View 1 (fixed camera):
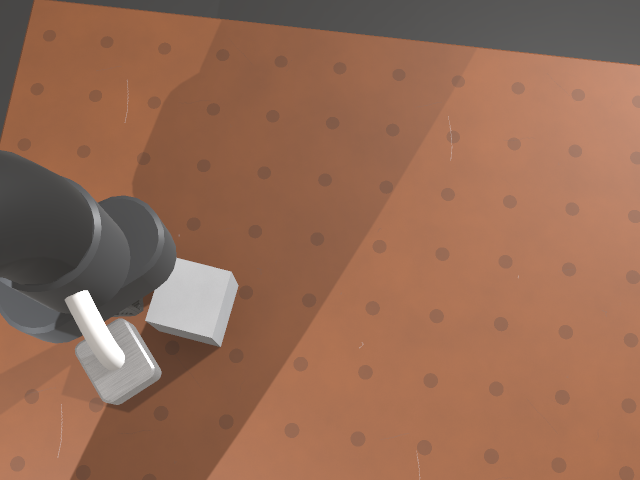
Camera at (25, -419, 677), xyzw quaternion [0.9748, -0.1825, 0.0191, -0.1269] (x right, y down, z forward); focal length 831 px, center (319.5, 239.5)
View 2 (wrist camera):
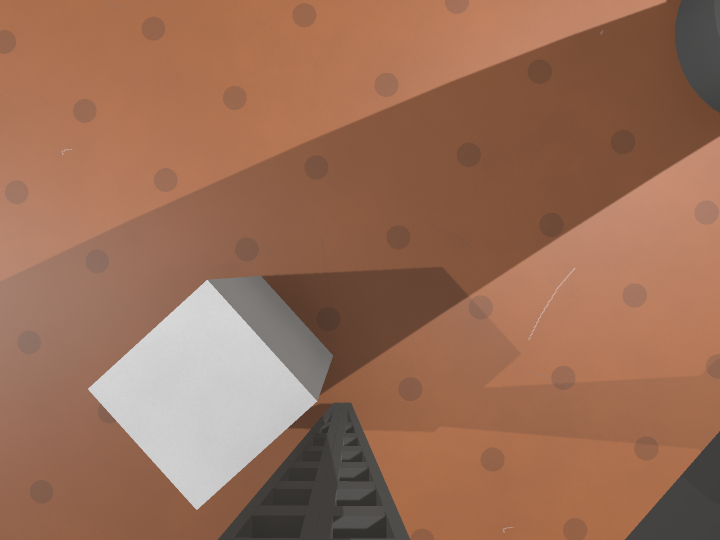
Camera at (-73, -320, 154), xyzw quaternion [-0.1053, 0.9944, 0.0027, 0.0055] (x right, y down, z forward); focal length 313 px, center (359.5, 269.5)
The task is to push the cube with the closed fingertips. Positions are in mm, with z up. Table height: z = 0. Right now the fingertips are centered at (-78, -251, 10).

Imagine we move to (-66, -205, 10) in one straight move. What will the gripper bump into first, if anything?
Nothing

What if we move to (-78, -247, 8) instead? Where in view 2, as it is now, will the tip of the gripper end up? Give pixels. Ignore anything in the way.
(340, 424)

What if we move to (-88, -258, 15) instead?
(367, 413)

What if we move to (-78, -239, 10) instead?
(336, 442)

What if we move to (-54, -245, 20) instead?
(281, 429)
